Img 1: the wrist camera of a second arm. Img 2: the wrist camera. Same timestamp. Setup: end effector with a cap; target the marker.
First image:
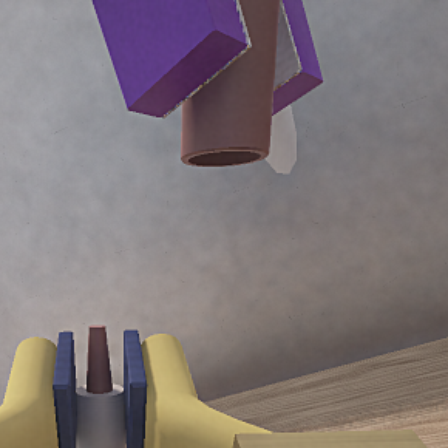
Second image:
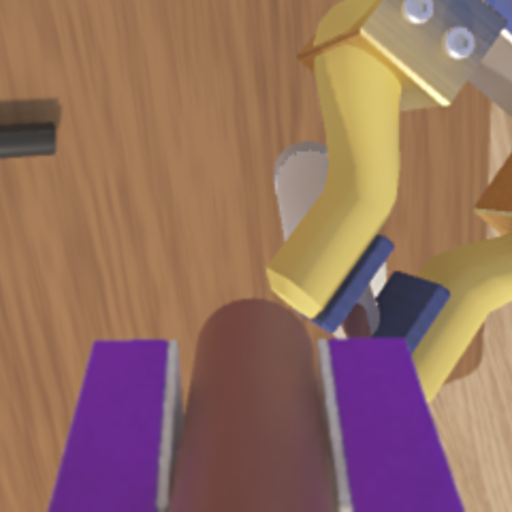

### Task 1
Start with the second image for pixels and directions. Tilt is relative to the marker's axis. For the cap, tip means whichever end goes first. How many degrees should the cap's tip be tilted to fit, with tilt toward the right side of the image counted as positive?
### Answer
-2°

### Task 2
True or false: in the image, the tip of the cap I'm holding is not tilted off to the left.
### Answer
True

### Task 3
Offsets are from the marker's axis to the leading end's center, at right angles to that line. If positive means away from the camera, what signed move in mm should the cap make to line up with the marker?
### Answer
+15.5 mm

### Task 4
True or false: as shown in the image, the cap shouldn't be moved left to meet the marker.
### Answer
True
